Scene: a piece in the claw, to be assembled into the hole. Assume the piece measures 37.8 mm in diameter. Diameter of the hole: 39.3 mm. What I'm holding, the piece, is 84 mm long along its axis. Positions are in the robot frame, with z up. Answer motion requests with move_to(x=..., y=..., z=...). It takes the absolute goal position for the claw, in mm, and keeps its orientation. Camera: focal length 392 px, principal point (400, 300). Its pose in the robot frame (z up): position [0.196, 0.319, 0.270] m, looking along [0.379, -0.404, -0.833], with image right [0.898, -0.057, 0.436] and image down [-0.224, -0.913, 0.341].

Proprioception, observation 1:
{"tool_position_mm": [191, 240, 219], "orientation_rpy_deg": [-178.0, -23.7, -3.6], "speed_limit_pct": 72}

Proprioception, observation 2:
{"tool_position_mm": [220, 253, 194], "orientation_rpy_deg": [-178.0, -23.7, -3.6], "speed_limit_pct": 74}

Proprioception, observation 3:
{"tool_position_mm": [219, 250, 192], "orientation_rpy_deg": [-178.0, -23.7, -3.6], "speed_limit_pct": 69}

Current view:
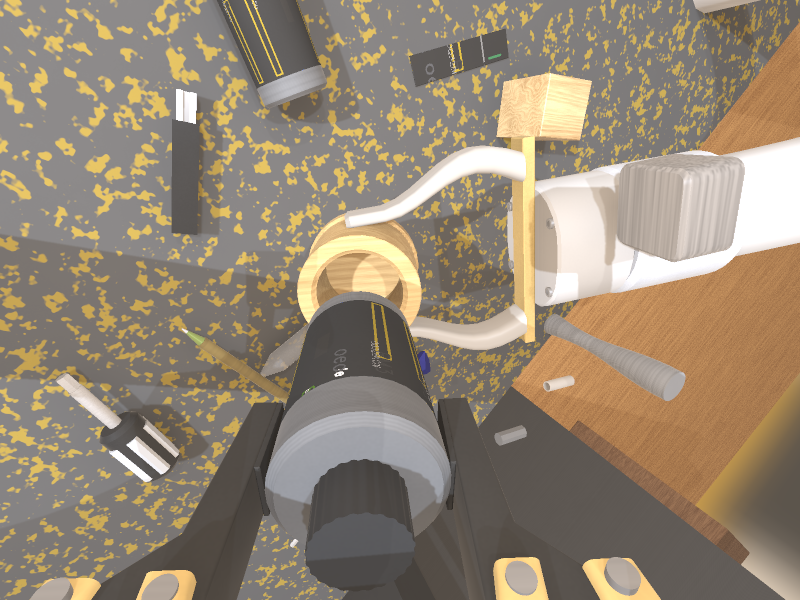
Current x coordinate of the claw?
219 mm
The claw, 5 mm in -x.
move_to(x=214, y=250, z=192)
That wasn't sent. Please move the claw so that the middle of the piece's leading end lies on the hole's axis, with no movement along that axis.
move_to(x=218, y=252, z=191)
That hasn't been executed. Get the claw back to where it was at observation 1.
move_to(x=191, y=240, z=219)
